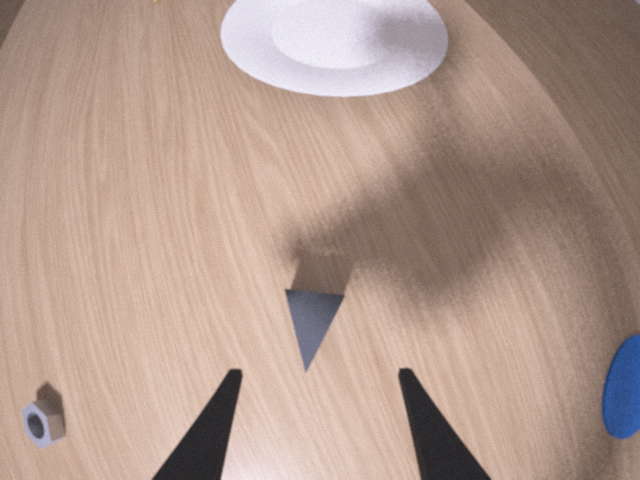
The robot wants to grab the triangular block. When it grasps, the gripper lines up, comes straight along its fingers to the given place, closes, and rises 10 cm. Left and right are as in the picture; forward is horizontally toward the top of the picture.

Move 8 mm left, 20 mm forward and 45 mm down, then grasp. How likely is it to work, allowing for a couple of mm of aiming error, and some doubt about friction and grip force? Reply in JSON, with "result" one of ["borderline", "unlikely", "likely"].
{"result": "likely"}

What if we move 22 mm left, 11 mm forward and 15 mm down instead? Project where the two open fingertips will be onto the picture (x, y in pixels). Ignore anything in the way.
(203, 341) and (341, 345)

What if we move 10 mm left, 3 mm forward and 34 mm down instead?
(238, 356) and (362, 357)

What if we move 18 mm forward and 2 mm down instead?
(243, 328) and (396, 327)
